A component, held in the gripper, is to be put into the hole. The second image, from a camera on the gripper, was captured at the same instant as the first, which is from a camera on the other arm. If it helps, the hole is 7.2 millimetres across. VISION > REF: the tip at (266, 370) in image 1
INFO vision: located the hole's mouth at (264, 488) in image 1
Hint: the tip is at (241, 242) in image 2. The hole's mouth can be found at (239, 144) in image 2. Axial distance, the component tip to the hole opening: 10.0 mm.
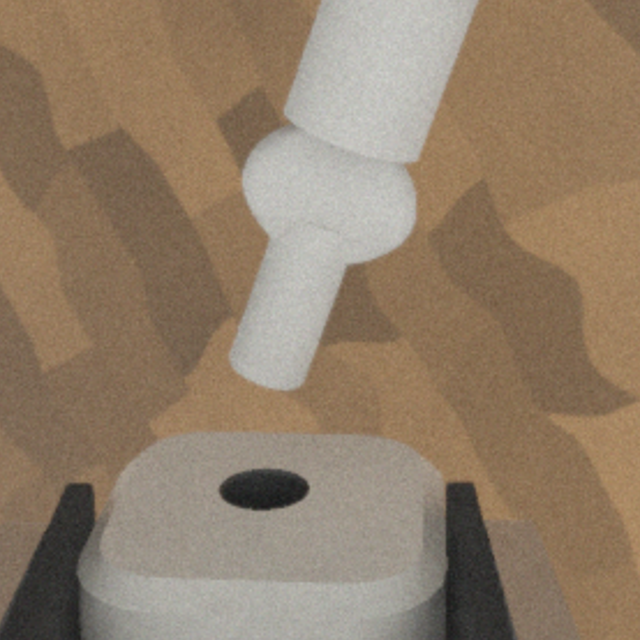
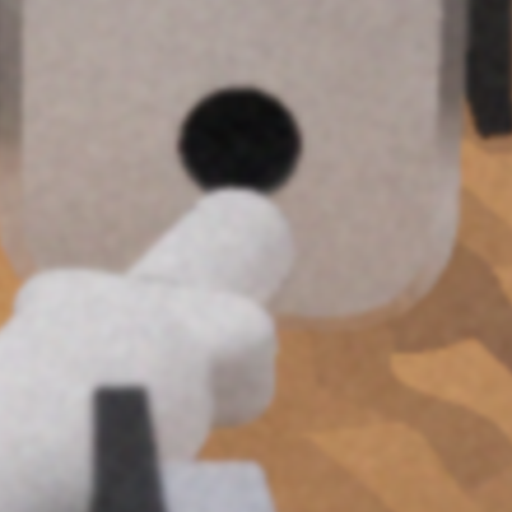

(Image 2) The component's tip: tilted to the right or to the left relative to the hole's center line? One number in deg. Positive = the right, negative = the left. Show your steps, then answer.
Tip at (241, 242)
30 mm back along its center line: (52, 443)
If it were straight, that would be at (256, 474)
The difference has a component of 203.2 px to the left
At about 20.27 px/mm, that's 203.2 / 20.27 = 10.0 mm
Its back end leans asin(10.0 / 30) = 19° that way, so its tip points to the right
So: 19
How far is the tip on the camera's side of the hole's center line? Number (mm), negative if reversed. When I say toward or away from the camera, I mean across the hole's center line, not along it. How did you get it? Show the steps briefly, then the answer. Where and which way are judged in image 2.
Image 2: tip at (241, 242), hole at (239, 144)
Image 1: tip at (266, 370), hole at (264, 488)
Let g be the gap along the axis, d the offset away from image 2's camera, and s the offset to the right in image 2
s ≈ -0.3 mm
In image 2 it looks 5.8 mm out along the axis: 0.34 g + 0.94 d = 5.8
In image 1 it looks 10.0 mm out along the axis: 0.89 g + 0.45 d + 0.02 s = 10.0
Solving: g = 9.9 mm, d = 2.6 mm
So: -2.6
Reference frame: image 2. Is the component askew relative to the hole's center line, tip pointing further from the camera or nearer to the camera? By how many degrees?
Further, 3°
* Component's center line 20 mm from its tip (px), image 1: (342, 159)
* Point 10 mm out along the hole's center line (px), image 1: (261, 381)
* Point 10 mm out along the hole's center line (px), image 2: (244, 202)
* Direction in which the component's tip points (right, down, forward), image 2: [0.41, -0.20, 0.89]
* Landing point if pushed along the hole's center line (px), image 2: (237, 183)
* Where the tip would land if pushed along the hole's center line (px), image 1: (268, 475)
